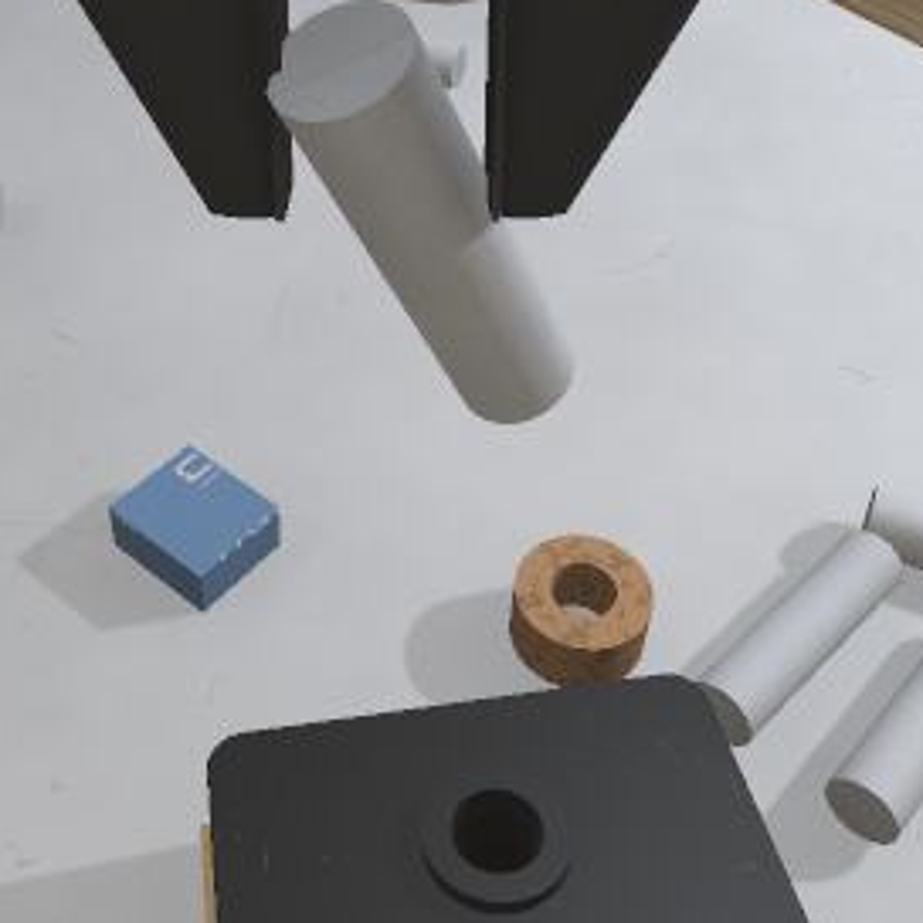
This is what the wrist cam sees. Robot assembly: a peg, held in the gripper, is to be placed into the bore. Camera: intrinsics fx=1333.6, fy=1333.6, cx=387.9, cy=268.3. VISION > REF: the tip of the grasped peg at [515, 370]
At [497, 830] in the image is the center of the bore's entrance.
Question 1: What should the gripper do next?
Swing the peg's rear end 18.2 deg right and 22.1 deg away from the camera, pivoting on its tip. Shift the peg 1.7 mm right. Then guide it straight in.

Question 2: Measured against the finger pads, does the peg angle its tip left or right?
right

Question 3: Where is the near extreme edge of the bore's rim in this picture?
[494, 873]

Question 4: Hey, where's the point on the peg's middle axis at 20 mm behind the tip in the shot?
[454, 262]

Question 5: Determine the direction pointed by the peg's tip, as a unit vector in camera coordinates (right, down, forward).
[0.36, 0.56, 0.75]

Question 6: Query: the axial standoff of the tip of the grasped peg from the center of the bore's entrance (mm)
79.6

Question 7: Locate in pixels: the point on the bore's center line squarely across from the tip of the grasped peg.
[531, 371]

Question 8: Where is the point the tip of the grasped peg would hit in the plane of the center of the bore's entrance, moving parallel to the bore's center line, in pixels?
[485, 829]
